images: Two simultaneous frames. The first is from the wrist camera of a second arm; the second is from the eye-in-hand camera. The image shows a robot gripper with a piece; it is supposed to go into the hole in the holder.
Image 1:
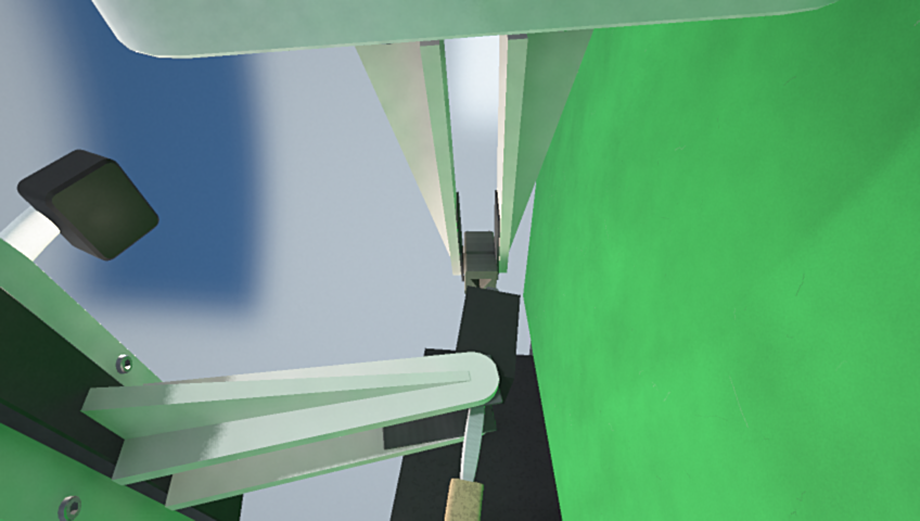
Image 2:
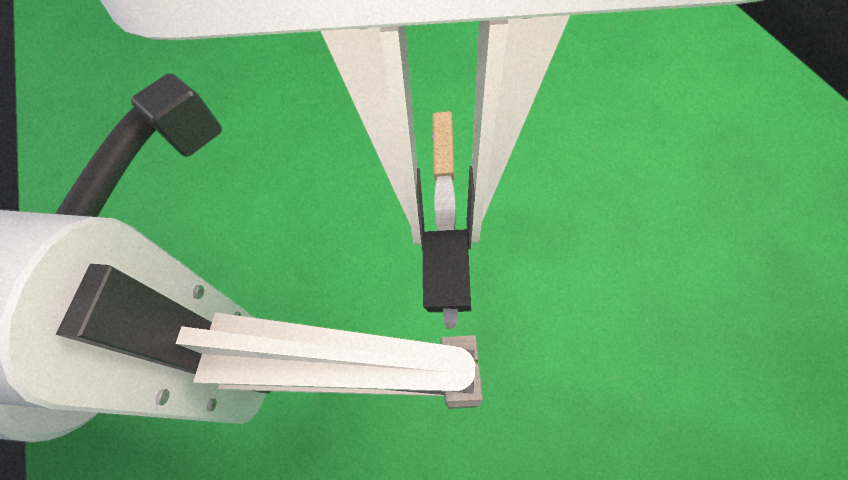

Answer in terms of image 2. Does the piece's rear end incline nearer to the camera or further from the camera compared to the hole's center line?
Nearer

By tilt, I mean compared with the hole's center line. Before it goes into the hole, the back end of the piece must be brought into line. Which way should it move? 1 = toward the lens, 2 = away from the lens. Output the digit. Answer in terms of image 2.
2

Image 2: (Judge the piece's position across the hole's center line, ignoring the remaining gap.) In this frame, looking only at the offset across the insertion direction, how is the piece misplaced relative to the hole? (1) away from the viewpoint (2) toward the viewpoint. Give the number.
1

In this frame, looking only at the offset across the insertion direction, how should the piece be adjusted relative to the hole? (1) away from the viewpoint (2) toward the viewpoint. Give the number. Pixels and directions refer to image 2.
2

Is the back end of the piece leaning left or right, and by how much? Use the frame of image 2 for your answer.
Right, 2.9°

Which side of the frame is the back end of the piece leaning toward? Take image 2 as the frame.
Right
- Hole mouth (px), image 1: (480, 283)
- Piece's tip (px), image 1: (492, 289)
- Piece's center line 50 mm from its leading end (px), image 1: (474, 423)
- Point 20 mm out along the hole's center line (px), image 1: (483, 326)
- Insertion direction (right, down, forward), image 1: [0.00, -0.71, 0.70]
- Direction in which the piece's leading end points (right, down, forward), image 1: [0.16, -0.73, 0.66]
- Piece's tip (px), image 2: (448, 328)
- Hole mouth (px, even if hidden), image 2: (457, 339)
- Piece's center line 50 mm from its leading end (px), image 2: (445, 211)
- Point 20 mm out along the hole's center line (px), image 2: (453, 290)
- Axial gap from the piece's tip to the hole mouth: 5.6 mm
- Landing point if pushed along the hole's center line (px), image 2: (450, 342)
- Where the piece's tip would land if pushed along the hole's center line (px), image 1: (491, 277)
